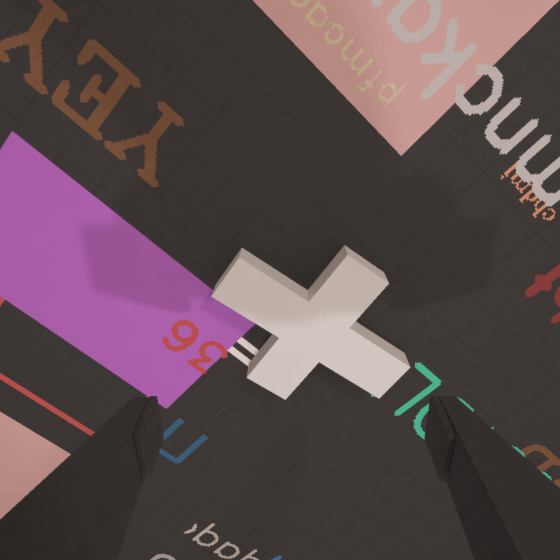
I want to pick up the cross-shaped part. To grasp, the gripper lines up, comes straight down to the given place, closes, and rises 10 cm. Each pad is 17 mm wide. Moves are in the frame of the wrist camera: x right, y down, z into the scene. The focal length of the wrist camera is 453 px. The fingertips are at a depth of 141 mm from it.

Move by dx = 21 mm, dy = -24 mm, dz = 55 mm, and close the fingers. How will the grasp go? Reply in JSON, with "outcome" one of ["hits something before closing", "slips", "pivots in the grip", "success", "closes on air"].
{"outcome": "success"}

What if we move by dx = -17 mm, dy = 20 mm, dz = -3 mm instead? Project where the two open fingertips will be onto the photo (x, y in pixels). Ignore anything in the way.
[105, 485] and [375, 485]

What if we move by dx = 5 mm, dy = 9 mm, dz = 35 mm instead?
[198, 411] and [410, 410]

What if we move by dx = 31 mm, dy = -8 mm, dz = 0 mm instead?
[258, 391] and [525, 390]
